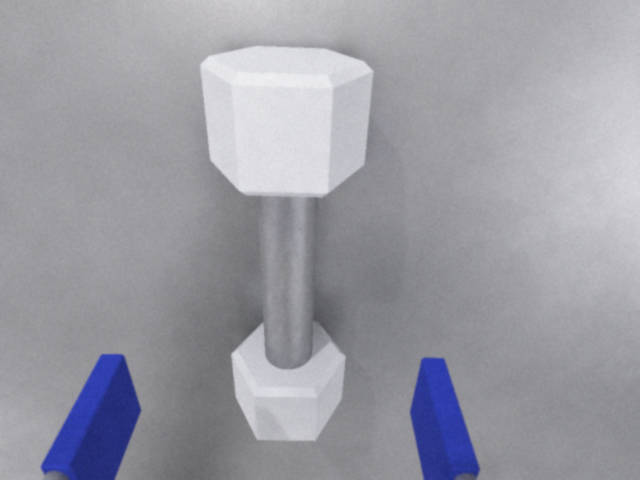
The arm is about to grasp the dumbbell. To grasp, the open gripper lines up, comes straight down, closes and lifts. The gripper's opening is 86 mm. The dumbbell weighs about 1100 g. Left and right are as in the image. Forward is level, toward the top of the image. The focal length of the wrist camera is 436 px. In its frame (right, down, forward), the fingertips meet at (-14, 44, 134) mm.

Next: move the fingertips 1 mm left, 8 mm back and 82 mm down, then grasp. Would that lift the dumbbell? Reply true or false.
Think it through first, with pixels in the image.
Open fingertips: (196, 251) and (378, 254)
Their height above the table: 11 mm
Way in: clear.
The fingers overlap it by 26 mm from their tips.
Width at the pads: 24 mm
Once gripped, the pads press on it head-on.
Weight: about 1100 g
Center of mass: (288, 272), 1 mm horizontally from the middle of where it's gripped
The pads can hold that.
Answer: true

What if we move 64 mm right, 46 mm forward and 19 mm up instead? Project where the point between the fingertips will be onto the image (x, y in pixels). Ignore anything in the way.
(556, 316)
